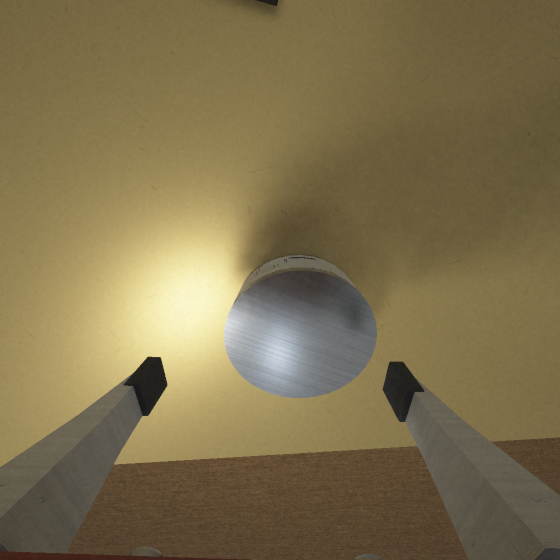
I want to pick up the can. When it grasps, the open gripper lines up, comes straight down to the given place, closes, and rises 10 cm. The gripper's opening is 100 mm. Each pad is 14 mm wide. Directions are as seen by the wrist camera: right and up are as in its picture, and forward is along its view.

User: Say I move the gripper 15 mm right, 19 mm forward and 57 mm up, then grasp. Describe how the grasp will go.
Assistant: A finger catches its edge, and pushes it aside.
